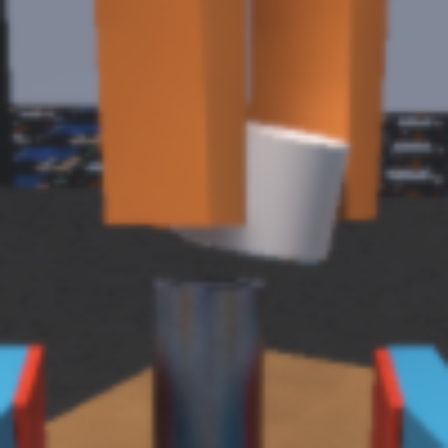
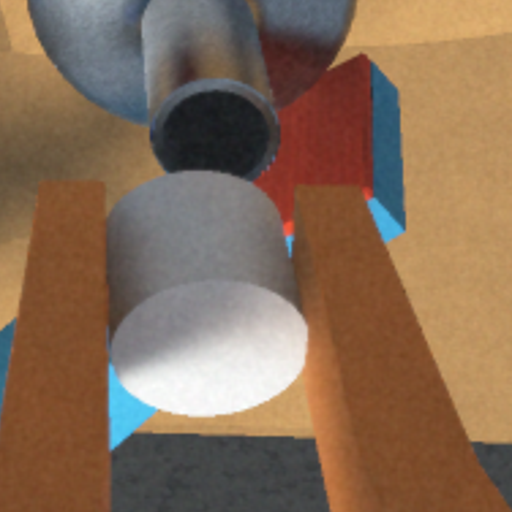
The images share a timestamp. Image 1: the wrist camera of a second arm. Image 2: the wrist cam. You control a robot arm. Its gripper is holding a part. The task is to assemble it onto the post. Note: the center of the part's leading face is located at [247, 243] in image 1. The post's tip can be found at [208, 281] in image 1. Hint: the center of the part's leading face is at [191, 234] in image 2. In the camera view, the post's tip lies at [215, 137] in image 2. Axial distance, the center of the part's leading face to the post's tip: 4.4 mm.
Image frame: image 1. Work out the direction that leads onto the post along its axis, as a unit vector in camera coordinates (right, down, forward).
[0.00, 0.99, 0.16]
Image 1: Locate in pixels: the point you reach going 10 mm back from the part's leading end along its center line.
[266, 145]
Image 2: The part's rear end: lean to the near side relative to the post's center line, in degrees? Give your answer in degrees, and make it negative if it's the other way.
-11
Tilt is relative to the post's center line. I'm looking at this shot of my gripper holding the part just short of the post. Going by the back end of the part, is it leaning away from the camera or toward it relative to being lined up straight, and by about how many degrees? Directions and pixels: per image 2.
Away from the camera, 11°
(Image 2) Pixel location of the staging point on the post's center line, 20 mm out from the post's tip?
[240, 292]
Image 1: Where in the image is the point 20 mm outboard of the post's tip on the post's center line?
[209, 89]
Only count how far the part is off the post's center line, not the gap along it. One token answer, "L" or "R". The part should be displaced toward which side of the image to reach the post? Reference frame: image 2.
R
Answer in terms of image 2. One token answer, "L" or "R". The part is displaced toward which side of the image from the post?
L
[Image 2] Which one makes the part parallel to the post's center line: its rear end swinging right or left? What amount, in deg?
2° left
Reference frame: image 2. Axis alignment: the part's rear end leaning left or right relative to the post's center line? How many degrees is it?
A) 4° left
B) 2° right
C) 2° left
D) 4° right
B
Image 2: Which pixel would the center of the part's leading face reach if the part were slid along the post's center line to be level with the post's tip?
[187, 203]
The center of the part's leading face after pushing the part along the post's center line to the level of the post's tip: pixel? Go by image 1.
[247, 286]
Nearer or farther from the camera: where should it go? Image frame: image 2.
nearer
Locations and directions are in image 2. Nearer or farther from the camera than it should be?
farther
